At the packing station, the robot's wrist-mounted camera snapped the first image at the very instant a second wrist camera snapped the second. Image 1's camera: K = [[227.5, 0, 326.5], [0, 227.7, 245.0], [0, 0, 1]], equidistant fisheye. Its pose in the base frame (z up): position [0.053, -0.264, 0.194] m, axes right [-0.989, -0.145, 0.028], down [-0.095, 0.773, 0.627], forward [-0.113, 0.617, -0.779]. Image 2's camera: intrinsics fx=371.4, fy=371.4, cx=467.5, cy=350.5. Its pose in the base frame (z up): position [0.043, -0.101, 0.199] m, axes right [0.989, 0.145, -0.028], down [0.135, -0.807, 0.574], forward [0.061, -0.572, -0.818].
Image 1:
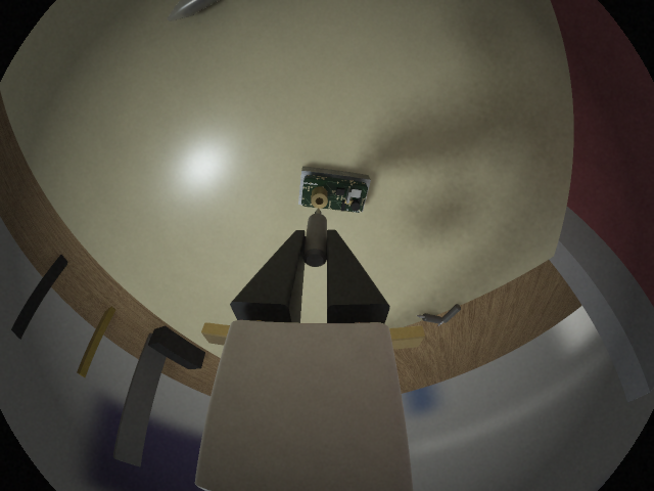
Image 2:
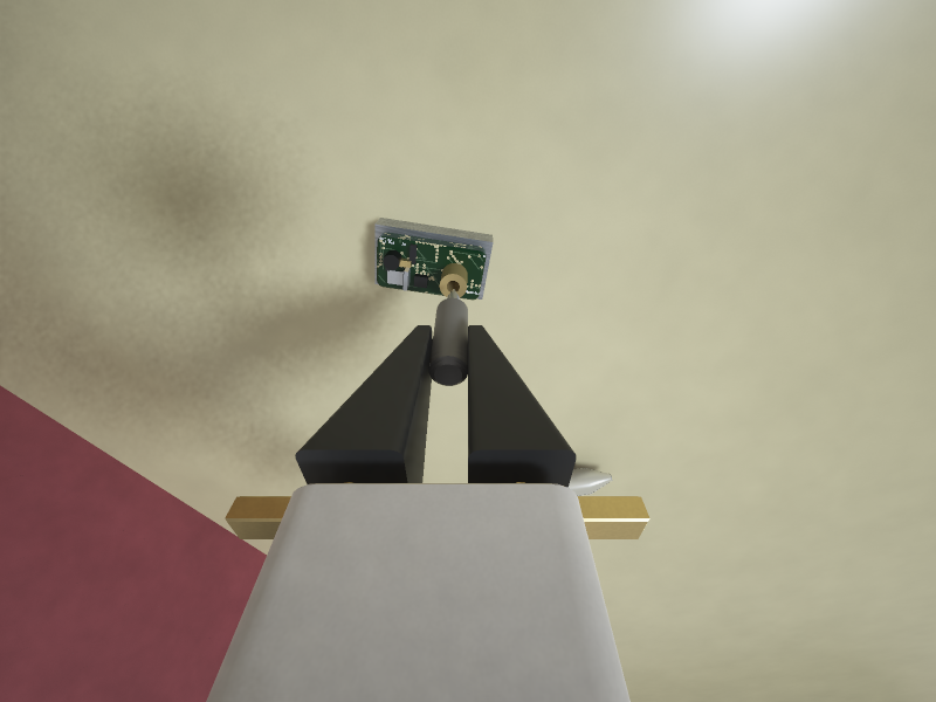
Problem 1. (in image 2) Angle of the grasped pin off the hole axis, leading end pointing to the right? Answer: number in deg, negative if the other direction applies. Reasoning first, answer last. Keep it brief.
Leading end at (453, 289)
50 mm back along its center line: (449, 355)
If it were straight, that would be at (445, 351)
The difference has a component of 4.6 px to the right
At about 2.81 px/mm, that's 4.6 / 2.81 = 1.6 mm
Its rear end leans asin(1.6 / 50) = 2° that way, so its leading end points to the left
=> -2

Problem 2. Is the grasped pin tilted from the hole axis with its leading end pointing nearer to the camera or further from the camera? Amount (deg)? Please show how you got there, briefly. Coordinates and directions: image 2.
Leading end at (453, 289)
50 mm back along its center line: (449, 355)
If it were straight, that would be at (445, 351)
The difference has a component of 3.2 px further from the camera
At about 2.28 px/mm, that's 3.2 / 2.28 = 1.4 mm
Its rear end leans asin(1.4 / 50) = 2° that way, so its leading end points nearer to the camera
=> Nearer, 2°
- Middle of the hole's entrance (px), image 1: (319, 201)
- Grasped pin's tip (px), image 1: (318, 208)
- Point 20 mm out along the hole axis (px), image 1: (319, 214)
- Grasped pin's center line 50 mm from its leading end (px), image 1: (315, 248)
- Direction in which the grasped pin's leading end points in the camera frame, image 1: [0.00, -0.60, 0.80]
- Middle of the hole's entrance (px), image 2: (453, 286)
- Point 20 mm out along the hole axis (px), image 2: (450, 306)
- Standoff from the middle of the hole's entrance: 7.7 mm
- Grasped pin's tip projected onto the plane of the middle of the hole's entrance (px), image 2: (454, 282)
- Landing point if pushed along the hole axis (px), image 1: (318, 203)

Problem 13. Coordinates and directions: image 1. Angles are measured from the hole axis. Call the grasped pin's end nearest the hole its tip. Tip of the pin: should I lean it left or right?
Left.

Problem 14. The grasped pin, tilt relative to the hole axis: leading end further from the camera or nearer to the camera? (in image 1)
Further

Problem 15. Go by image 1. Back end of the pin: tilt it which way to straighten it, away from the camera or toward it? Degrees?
Away from the camera, 2°
